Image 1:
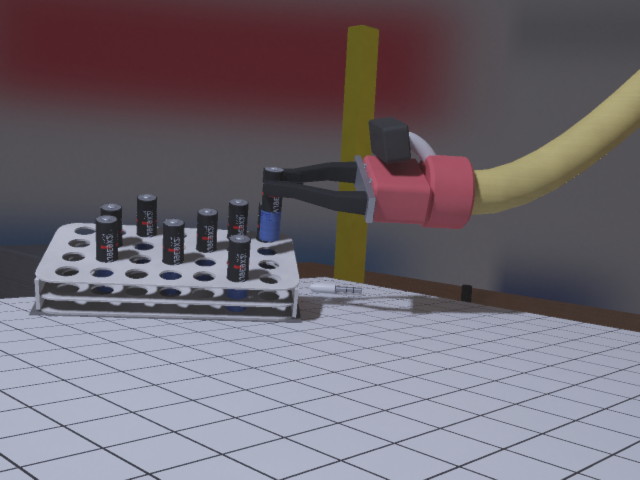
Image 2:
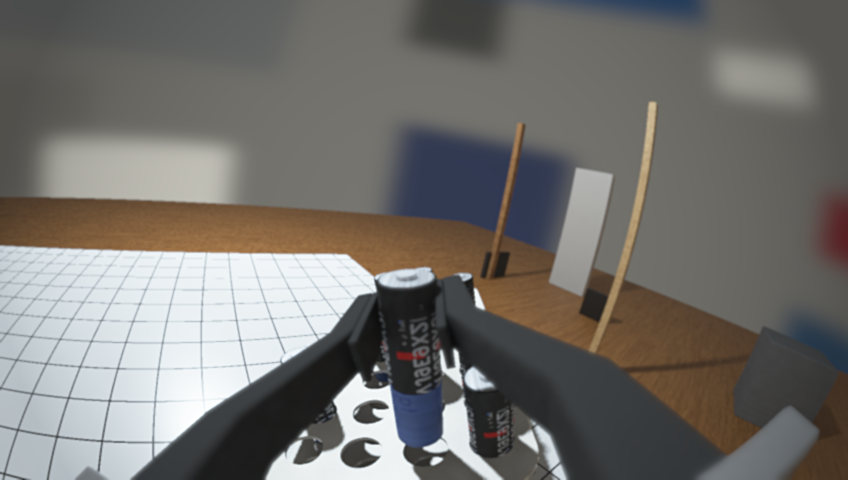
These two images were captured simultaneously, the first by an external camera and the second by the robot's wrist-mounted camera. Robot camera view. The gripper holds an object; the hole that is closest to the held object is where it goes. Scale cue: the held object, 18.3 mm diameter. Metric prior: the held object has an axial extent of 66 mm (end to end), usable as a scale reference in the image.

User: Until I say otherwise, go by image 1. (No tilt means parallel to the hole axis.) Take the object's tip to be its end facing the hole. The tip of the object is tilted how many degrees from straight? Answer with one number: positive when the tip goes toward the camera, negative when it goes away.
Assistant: +6°
